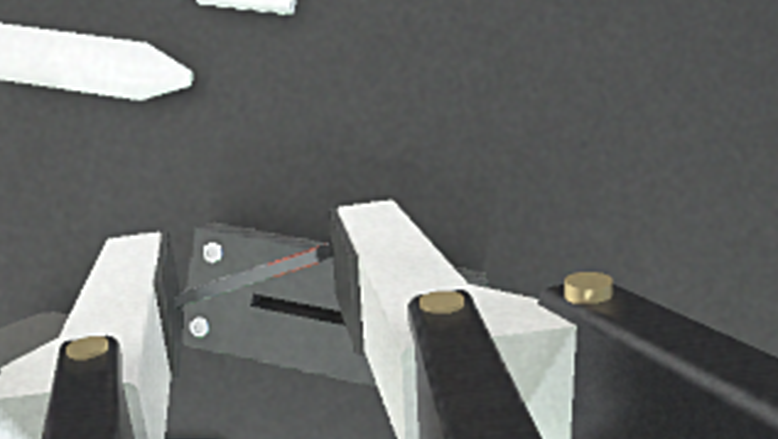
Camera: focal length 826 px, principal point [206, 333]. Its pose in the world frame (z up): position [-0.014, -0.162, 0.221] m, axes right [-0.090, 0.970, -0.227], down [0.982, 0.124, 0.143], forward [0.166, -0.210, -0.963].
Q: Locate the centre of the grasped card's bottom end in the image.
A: [290, 261]
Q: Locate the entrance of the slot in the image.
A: [302, 310]
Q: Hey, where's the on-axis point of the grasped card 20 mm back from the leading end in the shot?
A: [261, 272]
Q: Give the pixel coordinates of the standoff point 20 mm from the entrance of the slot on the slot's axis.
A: [292, 320]
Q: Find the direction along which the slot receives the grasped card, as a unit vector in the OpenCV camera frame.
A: [0.23, -0.14, 0.96]
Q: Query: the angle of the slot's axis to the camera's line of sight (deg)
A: 9
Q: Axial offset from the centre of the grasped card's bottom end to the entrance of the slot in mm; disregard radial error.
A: Unclear from nearly end-on: about 40 to 61 mm. A side view would help.
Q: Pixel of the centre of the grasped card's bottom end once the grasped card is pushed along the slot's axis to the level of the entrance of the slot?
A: [315, 250]
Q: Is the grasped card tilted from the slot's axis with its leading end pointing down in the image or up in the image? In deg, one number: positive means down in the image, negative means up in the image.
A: -2
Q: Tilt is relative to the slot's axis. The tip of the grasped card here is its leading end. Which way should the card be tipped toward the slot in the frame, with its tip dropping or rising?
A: dropping
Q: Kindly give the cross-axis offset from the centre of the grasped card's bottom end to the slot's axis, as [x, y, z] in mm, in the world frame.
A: [14.6, -1.3, 0.0]
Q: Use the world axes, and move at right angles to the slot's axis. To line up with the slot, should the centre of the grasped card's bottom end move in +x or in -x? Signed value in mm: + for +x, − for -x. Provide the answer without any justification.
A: +15
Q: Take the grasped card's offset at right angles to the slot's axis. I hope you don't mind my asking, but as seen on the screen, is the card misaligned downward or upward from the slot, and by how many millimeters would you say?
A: Upward, 14 mm
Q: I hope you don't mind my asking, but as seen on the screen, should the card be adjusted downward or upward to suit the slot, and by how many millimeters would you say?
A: Downward, 14 mm
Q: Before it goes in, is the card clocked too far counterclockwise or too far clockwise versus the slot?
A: counterclockwise
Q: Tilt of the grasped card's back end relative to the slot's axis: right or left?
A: left
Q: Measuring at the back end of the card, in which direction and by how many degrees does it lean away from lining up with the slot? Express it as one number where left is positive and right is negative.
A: +6°
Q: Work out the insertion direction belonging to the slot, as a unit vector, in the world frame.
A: [0.00, 0.00, -1.00]
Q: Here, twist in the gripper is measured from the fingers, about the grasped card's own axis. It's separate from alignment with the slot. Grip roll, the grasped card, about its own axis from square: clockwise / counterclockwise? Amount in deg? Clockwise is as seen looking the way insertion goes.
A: 11 degrees counterclockwise
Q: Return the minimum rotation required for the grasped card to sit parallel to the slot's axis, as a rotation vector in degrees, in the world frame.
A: [-6, -2, 0]
